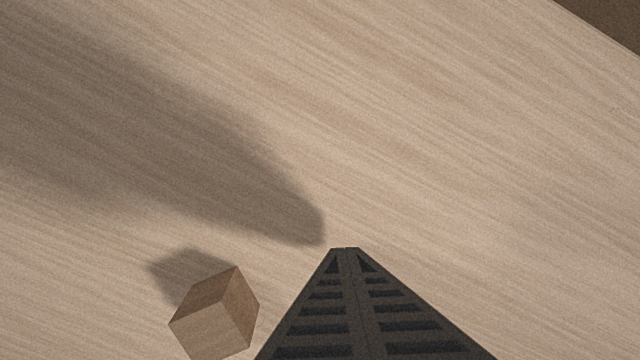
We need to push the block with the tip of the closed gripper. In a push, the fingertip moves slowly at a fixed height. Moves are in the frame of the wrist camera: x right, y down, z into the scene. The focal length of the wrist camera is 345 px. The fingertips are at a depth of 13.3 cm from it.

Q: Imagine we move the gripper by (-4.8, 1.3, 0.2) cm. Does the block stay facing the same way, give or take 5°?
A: No

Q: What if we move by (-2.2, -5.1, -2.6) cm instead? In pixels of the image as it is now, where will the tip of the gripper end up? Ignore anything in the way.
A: (279, 121)
